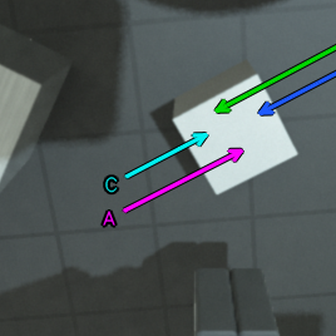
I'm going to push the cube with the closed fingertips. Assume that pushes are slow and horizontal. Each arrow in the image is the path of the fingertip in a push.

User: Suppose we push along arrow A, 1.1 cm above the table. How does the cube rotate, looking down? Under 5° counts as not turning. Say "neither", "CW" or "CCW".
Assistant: CCW
